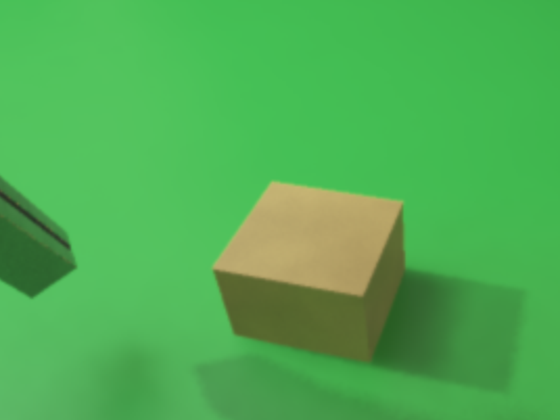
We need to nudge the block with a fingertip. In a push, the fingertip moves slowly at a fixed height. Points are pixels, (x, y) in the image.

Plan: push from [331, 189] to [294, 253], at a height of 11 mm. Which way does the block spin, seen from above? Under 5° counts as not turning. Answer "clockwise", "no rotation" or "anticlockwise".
anticlockwise
